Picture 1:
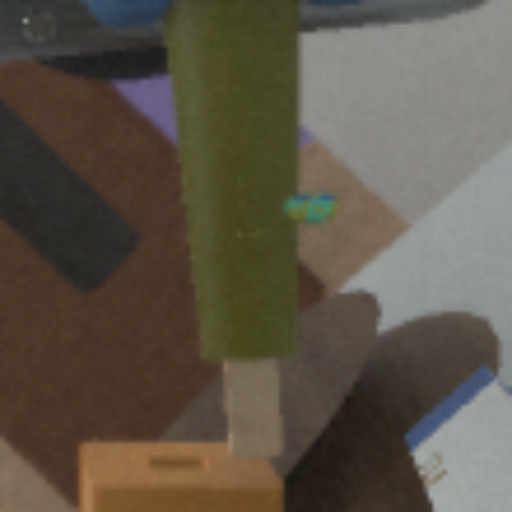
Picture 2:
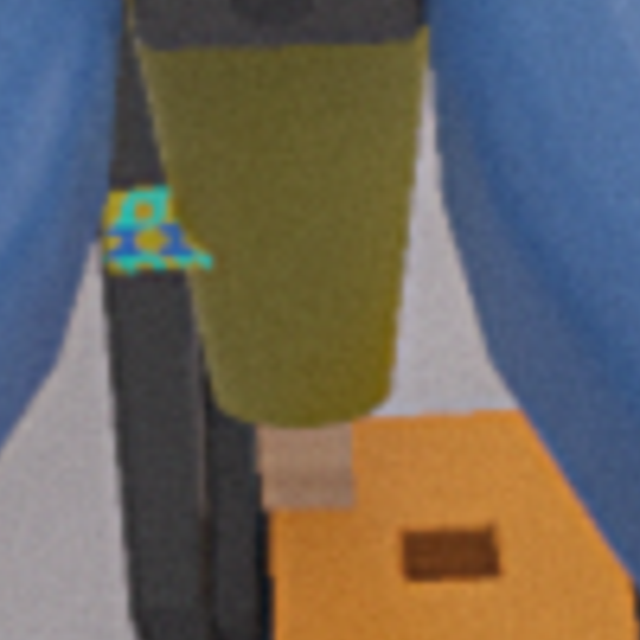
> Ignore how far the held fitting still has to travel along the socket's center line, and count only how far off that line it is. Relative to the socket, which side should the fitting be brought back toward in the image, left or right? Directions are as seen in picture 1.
Left

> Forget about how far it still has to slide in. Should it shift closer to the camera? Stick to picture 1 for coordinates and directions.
No

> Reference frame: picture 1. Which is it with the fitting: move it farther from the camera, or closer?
Move it farther from the camera, 2.0 mm.

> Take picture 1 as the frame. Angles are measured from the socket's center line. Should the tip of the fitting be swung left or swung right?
It should be swung left.
